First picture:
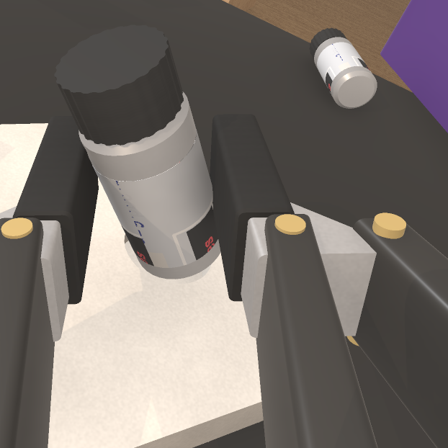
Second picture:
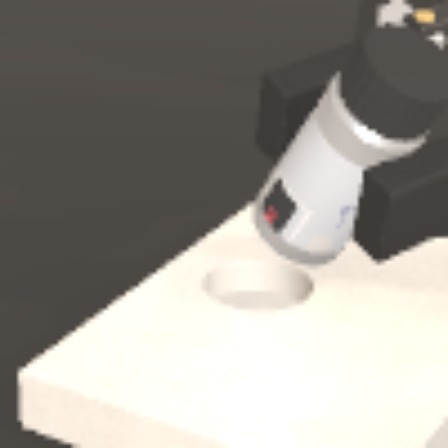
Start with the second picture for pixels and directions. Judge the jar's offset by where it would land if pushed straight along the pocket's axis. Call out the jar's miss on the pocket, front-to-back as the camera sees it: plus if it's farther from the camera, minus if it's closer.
+6.0 mm
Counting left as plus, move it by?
7.7 mm
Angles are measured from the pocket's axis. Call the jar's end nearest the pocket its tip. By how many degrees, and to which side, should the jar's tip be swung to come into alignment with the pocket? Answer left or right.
22 degrees, right
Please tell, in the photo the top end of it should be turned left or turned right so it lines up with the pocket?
left
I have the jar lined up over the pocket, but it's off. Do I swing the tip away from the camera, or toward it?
Toward the camera.
